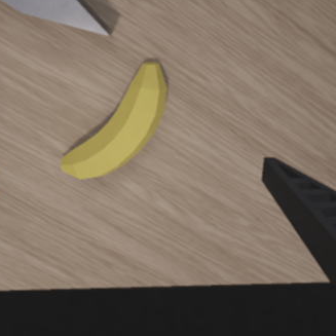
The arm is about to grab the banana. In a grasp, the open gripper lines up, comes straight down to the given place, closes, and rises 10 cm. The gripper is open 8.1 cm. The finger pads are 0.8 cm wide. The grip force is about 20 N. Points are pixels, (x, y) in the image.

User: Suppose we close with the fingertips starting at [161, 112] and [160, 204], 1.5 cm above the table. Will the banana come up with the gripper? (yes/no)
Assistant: no
